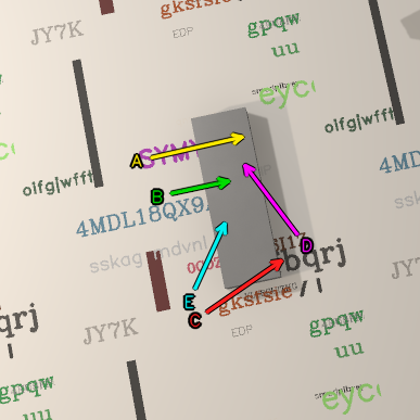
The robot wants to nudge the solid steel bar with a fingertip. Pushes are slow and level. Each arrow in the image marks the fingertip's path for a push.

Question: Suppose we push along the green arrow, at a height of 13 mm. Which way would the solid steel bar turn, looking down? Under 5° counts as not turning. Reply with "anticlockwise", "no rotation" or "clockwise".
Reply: clockwise
